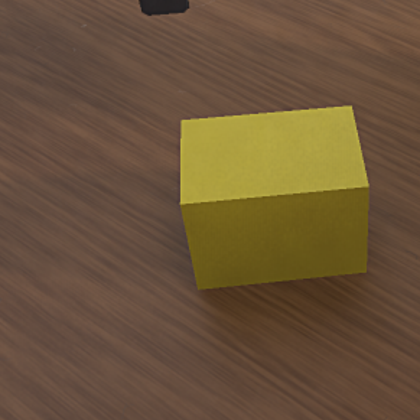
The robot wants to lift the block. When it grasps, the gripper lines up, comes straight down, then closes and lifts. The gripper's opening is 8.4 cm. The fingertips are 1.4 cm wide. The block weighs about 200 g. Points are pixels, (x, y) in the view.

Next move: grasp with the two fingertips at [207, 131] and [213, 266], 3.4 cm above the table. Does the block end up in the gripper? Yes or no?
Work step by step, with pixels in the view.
Way in: clear.
The fingers overlap it by 2.1 cm from their tips.
Width at the pads: 5.1 cm
Once gripped, the pads press on it head-on.
Weight: about 200 g
Center of mass: [275, 197], 2.9 cm horizontally from the middle of where it's gripped
The pads can hold that.
Answer: Yes
